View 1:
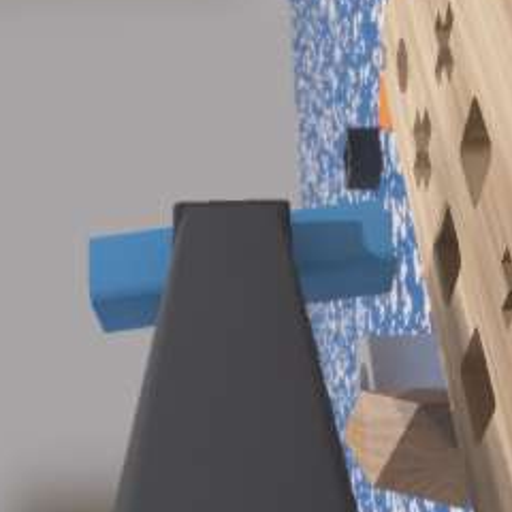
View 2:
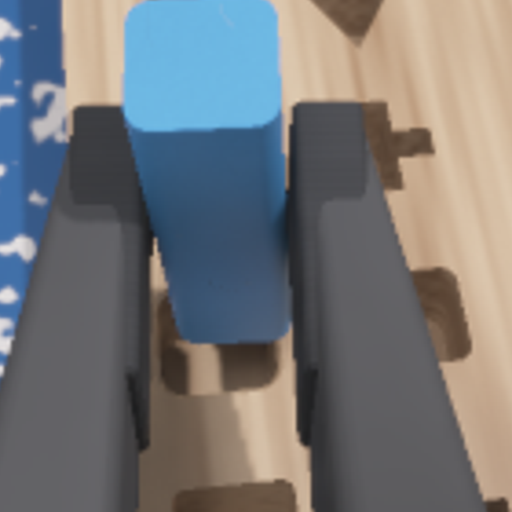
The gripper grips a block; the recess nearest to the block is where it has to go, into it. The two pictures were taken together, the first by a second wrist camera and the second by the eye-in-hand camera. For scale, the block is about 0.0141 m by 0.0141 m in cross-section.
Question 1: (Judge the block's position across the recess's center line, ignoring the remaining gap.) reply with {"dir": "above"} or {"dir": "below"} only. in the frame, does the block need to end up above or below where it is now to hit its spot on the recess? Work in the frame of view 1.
{"dir": "below"}

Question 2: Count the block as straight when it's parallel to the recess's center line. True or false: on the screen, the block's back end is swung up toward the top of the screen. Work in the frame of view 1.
False

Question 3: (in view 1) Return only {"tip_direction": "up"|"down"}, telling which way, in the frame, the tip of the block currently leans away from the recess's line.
{"tip_direction": "up"}

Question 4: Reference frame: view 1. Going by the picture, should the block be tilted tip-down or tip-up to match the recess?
tip-down

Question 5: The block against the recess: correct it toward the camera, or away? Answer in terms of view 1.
away

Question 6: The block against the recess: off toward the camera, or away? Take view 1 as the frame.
toward the camera

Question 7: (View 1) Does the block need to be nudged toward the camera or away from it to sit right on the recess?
Away from it
